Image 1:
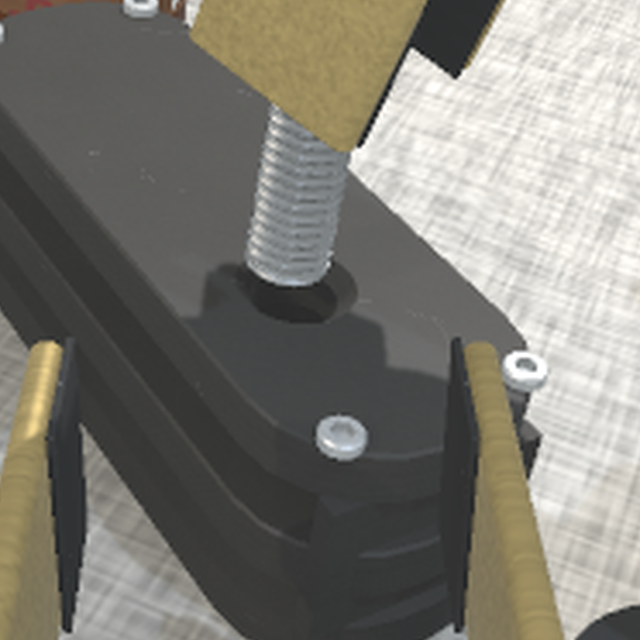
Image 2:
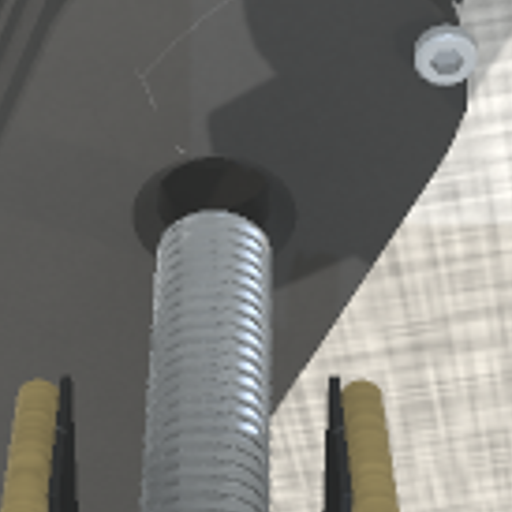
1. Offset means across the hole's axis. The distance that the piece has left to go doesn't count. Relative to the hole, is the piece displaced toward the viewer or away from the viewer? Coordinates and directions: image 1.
Away from the viewer
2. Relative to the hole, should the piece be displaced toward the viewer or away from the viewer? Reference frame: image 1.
Toward the viewer
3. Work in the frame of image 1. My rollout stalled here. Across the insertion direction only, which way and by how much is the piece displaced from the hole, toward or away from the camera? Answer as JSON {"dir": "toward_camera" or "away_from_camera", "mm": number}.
{"dir": "away_from_camera", "mm": 0.9}
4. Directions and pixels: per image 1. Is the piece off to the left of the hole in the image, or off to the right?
It's off to the left.
